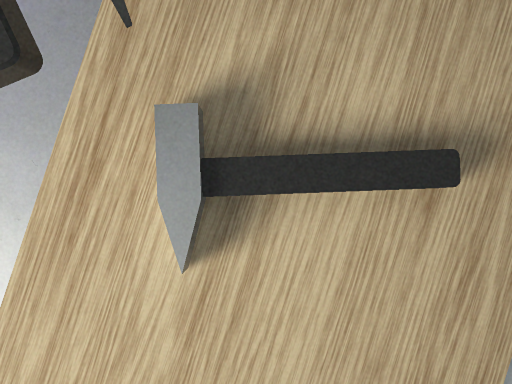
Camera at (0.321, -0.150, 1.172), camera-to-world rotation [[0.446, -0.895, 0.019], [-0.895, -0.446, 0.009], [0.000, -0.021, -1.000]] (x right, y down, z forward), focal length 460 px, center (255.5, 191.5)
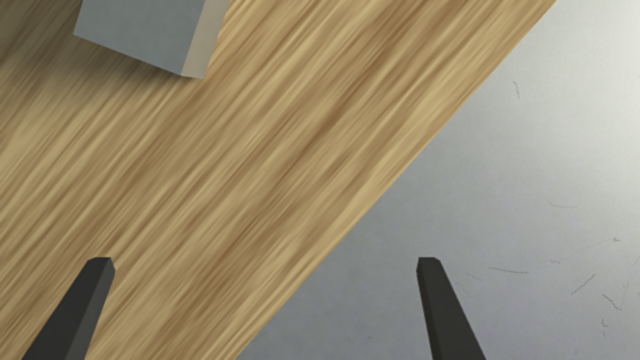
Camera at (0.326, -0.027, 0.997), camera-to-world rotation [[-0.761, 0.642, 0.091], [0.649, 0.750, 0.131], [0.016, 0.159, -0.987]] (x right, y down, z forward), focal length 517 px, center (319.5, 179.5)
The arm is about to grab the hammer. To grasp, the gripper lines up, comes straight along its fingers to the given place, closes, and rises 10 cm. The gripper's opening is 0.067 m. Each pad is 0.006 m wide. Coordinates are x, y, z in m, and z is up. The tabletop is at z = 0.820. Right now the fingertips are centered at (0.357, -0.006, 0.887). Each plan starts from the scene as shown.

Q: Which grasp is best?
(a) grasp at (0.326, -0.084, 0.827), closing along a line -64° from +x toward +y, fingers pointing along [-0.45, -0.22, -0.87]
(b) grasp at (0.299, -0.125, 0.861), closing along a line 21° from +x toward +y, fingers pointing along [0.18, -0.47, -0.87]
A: (a)
